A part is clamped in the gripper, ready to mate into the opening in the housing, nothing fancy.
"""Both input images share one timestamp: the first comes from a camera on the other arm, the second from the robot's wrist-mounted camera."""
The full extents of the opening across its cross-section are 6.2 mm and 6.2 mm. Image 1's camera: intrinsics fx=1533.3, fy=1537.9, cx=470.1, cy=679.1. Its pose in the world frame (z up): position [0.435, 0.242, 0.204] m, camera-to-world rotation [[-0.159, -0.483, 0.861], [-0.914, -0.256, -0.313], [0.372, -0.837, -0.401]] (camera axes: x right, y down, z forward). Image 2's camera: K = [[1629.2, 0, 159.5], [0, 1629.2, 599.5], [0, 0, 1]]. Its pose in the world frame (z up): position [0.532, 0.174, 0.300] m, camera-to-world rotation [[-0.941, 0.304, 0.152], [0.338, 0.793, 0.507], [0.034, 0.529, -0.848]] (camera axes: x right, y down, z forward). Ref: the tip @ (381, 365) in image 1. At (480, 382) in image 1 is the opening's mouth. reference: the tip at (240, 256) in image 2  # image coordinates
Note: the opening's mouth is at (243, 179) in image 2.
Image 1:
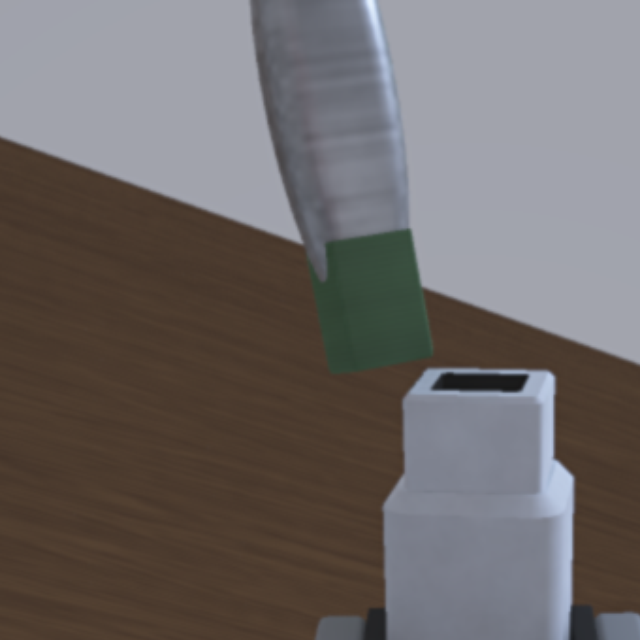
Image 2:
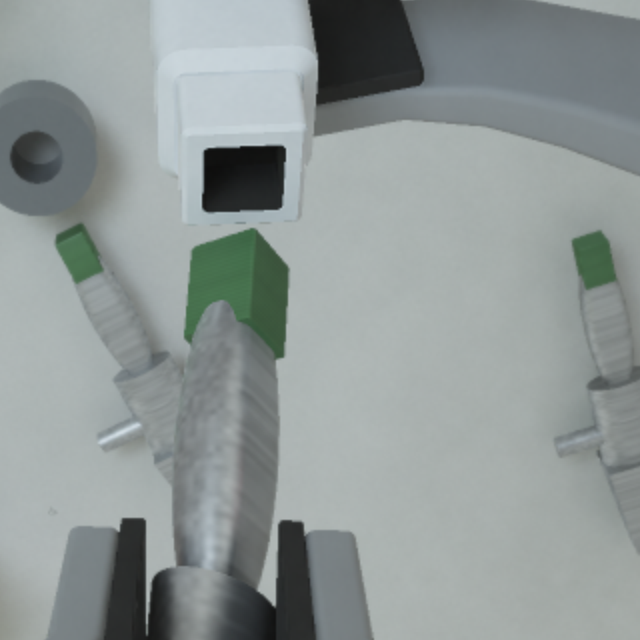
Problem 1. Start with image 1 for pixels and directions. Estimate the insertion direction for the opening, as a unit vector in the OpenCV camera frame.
[0.01, 0.92, 0.38]
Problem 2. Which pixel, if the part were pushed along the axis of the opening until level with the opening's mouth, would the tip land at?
(381, 379)
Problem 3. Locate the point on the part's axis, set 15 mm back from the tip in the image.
(338, 138)
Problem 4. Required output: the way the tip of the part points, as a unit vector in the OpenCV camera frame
[0.18, 0.96, 0.24]
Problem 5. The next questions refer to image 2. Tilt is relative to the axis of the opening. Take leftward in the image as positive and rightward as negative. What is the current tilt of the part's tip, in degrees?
-8°
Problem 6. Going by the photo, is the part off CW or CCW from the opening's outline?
It's off 31° CCW.
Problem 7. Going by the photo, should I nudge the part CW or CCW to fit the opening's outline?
Nudge it 31° CW.
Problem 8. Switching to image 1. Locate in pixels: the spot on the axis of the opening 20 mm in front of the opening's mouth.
(479, 66)
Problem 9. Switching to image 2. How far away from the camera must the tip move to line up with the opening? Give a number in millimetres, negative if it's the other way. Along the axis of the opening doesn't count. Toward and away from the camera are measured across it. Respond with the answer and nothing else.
-6.9
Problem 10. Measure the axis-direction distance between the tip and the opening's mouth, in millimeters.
1.0
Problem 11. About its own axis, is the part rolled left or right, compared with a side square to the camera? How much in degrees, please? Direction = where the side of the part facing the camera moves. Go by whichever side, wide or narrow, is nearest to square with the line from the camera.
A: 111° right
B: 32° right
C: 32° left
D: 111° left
C
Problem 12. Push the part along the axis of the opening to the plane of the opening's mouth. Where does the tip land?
(240, 248)
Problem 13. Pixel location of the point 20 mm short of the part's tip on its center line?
(225, 477)
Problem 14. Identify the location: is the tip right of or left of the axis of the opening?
left
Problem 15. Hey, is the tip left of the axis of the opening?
yes
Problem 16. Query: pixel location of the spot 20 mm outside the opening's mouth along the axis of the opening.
(264, 371)
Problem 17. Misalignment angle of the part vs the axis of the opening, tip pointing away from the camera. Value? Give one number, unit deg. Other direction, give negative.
-10
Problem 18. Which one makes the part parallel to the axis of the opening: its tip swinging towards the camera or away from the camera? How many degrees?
10° away
